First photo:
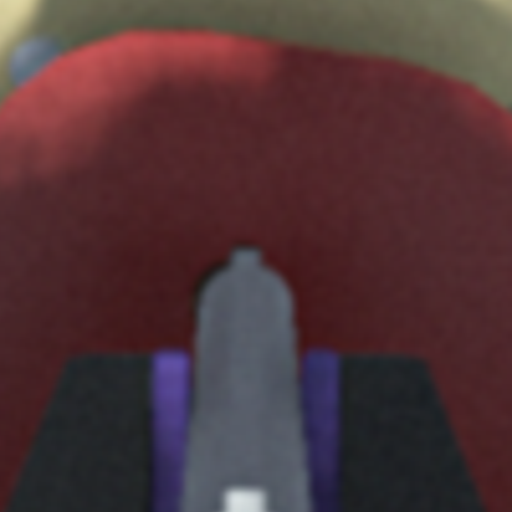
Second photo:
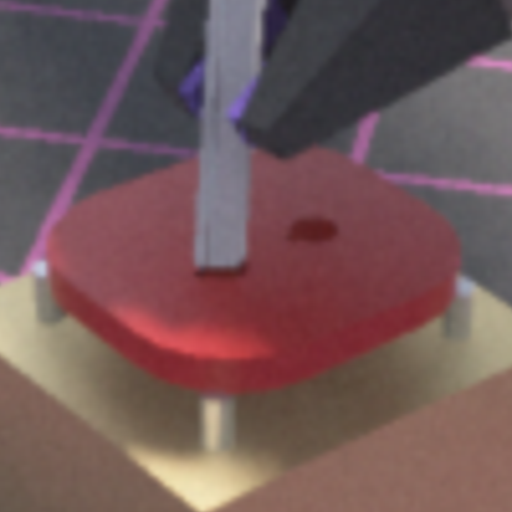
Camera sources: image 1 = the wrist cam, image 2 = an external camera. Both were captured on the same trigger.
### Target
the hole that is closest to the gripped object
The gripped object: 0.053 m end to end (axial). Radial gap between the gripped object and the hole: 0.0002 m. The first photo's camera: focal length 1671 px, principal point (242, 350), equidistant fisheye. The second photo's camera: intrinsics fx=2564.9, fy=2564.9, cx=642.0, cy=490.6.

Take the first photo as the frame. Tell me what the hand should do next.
Swing the gripped object's tail end 3° toward the top of the picture, pivoting on its tip. Twist it 9° clockwise, as seen from its tail end. Shift the gripped object 0.7 mm to the left. Then slide it straight in.
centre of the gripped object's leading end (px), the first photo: (246, 308)
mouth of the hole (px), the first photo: (237, 304)
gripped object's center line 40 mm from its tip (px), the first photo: (245, 489)
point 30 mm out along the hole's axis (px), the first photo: (246, 402)
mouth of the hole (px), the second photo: (224, 266)
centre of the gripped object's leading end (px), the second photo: (220, 254)
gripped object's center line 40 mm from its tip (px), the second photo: (235, 31)
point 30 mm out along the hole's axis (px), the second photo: (223, 103)
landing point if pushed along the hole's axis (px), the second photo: (220, 264)
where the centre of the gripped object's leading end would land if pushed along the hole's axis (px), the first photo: (245, 303)
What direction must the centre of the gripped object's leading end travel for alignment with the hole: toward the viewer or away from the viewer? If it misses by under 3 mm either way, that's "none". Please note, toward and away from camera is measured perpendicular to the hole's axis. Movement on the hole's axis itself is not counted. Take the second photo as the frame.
none
